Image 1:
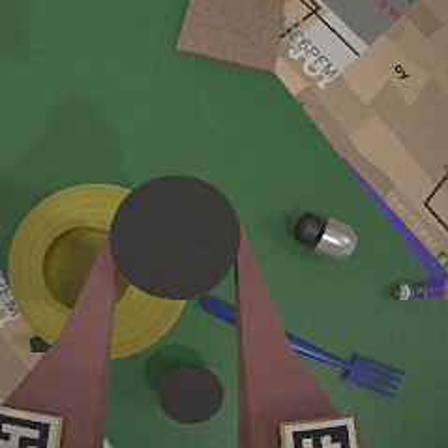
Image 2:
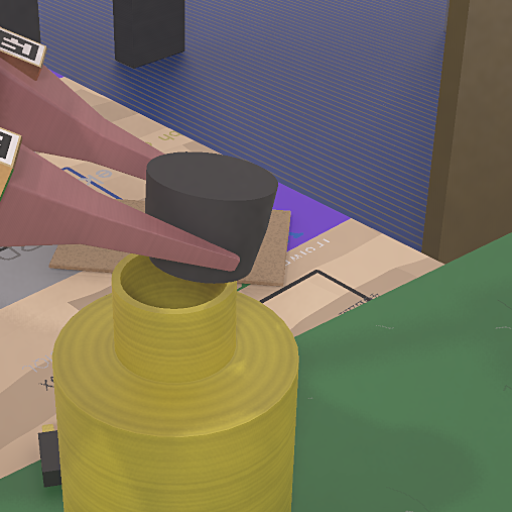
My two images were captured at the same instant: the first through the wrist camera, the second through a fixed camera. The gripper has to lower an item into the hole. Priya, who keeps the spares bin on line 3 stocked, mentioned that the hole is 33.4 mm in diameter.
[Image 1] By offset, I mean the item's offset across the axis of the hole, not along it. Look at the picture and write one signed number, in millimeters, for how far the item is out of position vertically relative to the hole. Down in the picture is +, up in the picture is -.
-6 mm
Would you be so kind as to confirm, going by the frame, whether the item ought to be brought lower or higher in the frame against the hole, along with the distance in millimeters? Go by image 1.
Lower, 6 mm
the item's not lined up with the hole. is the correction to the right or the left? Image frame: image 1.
to the left
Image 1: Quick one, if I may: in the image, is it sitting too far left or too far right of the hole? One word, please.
right
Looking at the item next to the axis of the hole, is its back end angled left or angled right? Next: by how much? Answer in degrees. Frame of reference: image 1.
left, 7.6 degrees
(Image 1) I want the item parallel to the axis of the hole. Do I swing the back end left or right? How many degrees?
right, 7.6 degrees
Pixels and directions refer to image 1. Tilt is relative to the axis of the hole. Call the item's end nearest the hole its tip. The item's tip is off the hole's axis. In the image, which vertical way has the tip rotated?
Down
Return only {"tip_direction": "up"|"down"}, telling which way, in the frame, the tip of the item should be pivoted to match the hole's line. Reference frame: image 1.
{"tip_direction": "up"}
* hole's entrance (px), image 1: (86, 269)
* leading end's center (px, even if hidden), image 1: (182, 253)
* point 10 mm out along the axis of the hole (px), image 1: (82, 268)
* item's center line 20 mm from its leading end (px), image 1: (175, 238)
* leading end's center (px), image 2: (200, 259)
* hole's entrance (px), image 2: (174, 276)
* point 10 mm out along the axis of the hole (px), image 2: (173, 249)
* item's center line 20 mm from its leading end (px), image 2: (210, 190)
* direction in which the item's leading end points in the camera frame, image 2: [-0.12, 0.94, 0.32]
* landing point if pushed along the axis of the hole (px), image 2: (200, 344)
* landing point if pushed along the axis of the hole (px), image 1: (178, 257)
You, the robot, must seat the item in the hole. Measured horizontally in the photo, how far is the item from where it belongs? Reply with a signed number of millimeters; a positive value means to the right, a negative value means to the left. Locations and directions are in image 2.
+8 mm
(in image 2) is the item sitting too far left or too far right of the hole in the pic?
too far right
